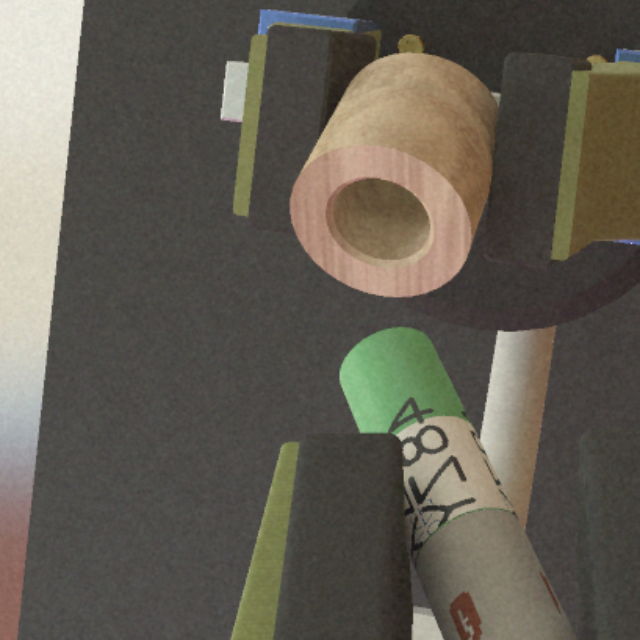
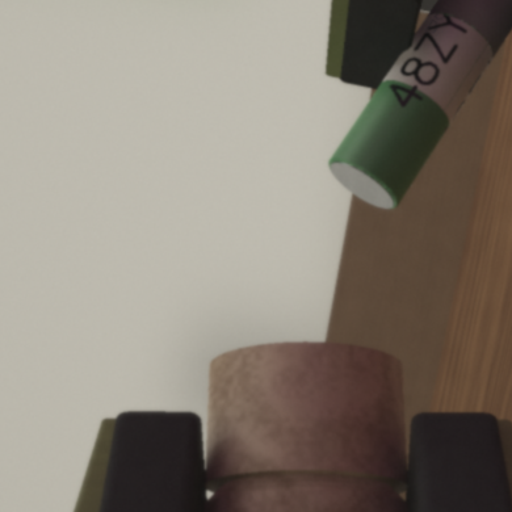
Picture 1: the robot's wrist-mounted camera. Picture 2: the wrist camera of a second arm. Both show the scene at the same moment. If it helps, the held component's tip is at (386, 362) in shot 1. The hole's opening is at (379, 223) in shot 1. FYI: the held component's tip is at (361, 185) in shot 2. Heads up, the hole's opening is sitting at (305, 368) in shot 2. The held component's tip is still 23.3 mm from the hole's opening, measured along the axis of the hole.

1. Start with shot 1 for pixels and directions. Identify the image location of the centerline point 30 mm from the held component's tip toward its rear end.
(490, 595)

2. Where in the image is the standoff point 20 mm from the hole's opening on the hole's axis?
(331, 332)

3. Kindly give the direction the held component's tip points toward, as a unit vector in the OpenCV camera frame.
[-0.36, -0.52, 0.77]

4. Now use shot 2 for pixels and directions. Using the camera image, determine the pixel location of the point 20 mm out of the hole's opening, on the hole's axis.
(305, 209)

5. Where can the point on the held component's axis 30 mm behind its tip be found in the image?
(477, 10)

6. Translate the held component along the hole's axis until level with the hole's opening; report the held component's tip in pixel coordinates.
(366, 368)

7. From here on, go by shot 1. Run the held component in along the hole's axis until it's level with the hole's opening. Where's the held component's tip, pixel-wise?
(436, 230)

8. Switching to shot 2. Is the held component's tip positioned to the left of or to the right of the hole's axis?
Right

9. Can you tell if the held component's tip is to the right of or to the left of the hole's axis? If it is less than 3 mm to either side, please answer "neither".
Right

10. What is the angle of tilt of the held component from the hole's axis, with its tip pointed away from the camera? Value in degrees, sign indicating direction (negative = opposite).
3

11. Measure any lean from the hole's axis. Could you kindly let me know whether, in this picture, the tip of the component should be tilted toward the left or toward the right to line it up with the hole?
The tip should be tilted toward the right.
